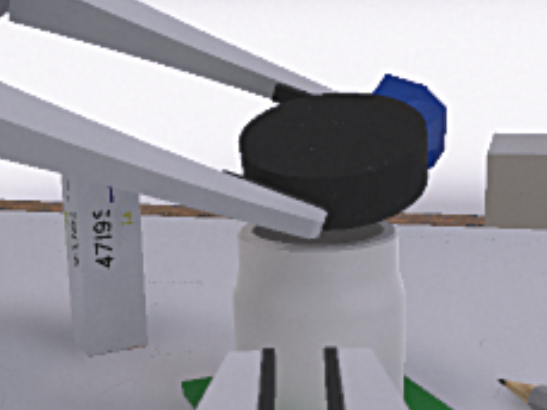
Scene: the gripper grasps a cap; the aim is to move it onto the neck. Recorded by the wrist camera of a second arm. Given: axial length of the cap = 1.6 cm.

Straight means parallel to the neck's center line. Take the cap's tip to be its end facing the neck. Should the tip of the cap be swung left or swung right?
It should be swung left.
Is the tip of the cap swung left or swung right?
It's swung right.
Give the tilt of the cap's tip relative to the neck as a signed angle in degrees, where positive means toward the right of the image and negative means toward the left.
+4°
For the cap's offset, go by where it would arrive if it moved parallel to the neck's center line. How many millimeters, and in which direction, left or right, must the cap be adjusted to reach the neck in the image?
5.2 mm, left
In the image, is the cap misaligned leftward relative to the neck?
No
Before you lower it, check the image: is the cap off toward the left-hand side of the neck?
No
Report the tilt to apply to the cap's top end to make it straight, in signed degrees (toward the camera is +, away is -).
-19°
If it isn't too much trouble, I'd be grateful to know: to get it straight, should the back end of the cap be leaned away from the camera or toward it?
Away
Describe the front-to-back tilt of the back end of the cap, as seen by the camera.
Leaning toward the camera
